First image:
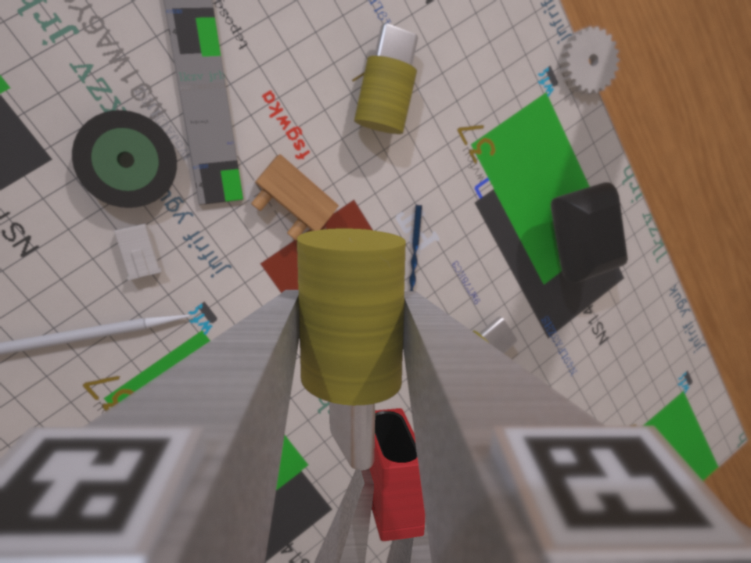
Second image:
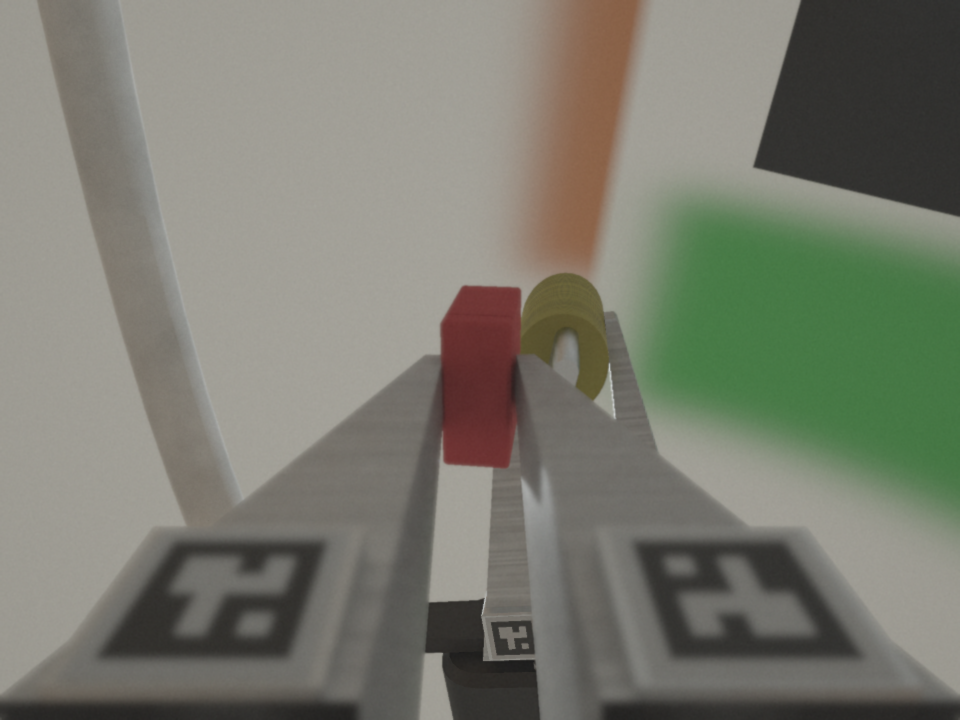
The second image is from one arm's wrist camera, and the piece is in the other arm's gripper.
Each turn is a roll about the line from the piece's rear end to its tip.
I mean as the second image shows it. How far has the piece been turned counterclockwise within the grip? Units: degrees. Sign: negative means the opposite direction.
-19.1
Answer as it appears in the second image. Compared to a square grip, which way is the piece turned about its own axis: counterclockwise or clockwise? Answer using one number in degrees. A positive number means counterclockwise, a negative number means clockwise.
-19.1
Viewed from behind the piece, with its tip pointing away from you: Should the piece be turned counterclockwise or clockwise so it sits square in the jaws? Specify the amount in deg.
Clockwise, 19.1°
